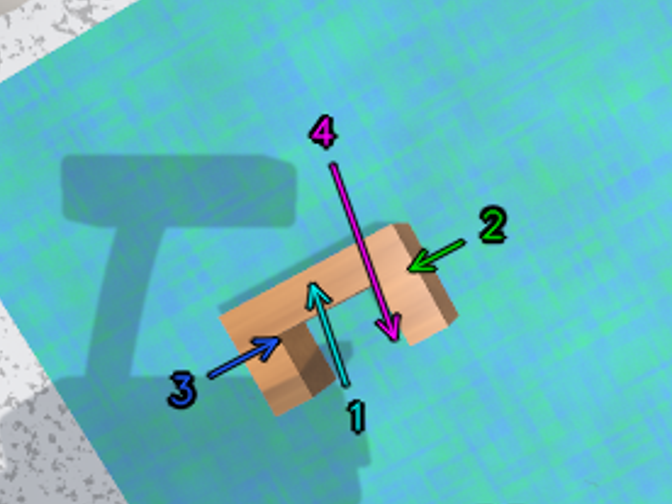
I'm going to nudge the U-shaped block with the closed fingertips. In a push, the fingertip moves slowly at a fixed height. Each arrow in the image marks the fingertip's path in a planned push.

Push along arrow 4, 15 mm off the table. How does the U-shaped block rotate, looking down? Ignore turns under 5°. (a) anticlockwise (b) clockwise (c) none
b
